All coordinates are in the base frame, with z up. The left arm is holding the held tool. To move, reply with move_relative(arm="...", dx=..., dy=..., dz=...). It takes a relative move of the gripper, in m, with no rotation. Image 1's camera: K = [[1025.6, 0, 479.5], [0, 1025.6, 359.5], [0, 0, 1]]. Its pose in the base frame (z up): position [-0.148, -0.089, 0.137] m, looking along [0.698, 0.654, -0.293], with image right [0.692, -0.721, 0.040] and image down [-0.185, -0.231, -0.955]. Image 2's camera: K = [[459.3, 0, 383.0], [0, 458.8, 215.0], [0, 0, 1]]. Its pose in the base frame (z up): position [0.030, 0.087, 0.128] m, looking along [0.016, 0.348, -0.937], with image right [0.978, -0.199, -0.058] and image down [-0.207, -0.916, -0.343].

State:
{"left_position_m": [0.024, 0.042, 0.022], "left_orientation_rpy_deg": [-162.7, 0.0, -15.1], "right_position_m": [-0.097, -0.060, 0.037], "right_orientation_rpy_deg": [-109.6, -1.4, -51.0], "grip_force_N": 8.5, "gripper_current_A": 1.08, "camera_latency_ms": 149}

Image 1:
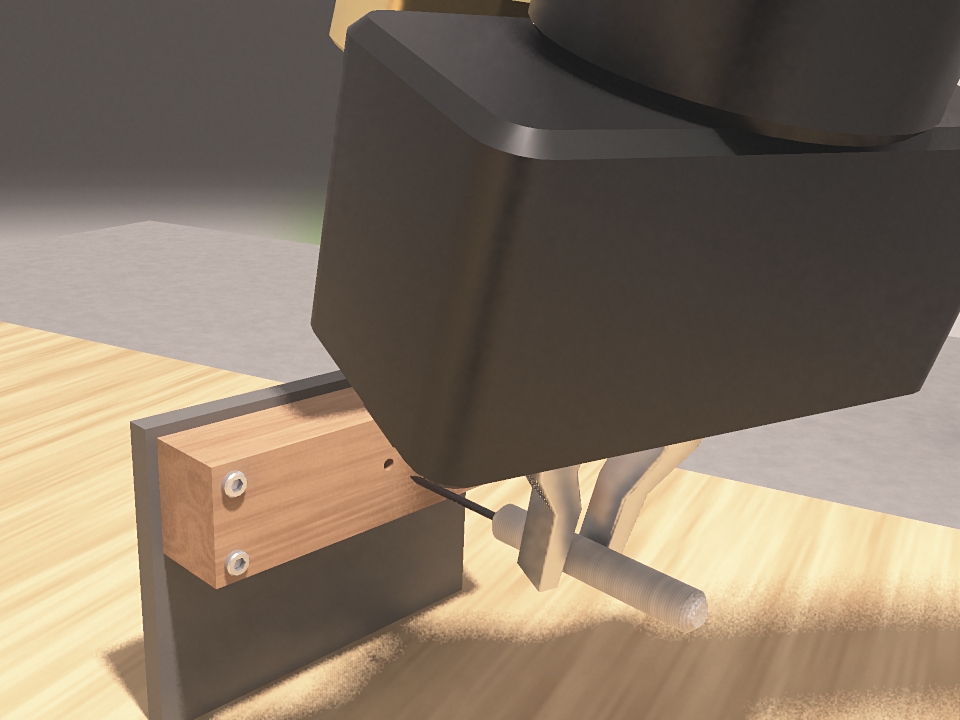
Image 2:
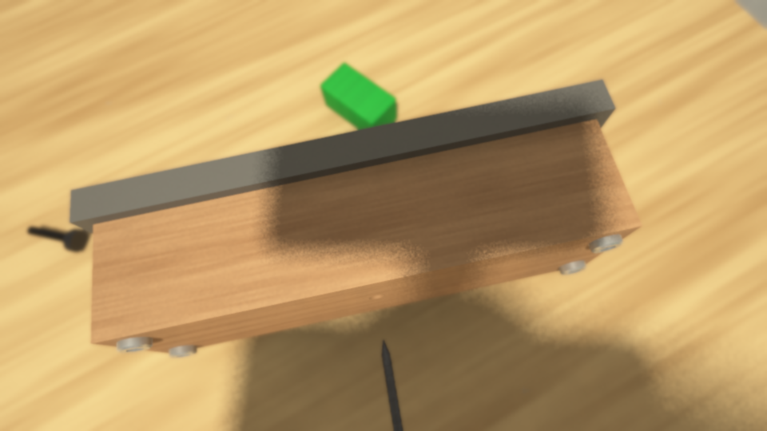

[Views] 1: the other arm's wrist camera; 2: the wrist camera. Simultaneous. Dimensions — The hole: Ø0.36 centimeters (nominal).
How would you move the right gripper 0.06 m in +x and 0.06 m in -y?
move_relative(arm="right", dx=0.060, dy=-0.060, dz=0.000)
